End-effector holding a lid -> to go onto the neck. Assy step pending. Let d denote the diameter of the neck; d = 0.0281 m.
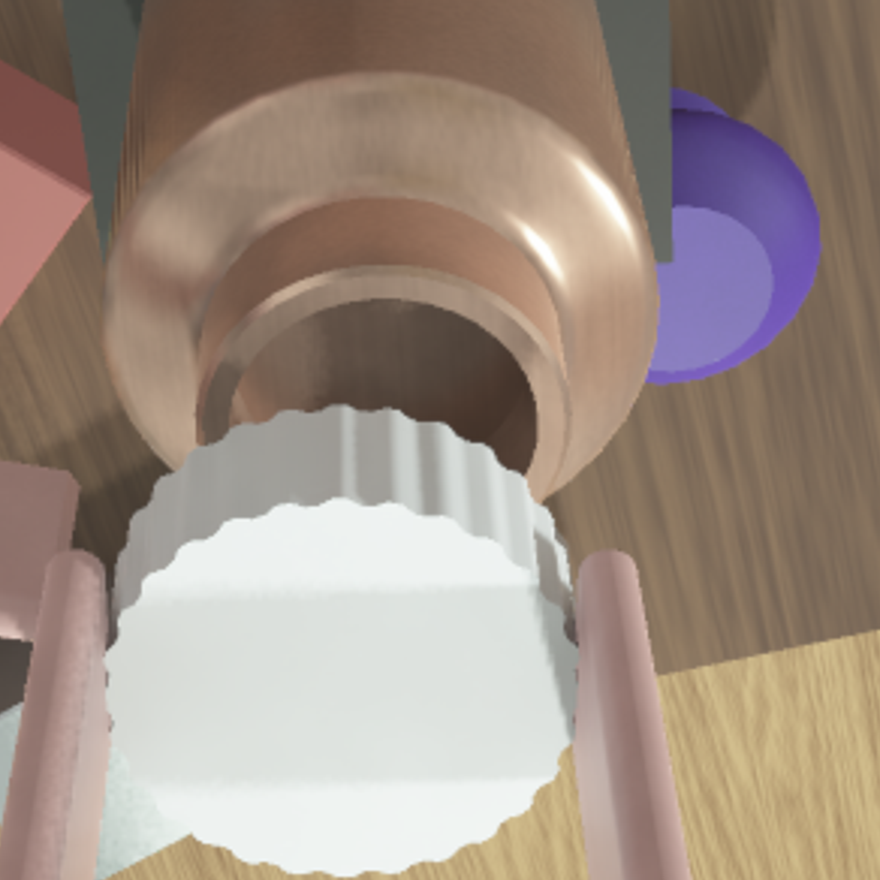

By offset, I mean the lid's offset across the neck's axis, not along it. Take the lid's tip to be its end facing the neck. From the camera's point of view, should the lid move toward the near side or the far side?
Toward the near side.

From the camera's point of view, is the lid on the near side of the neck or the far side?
The far side.

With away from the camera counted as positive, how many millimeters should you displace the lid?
-9.6 mm

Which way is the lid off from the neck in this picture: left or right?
left
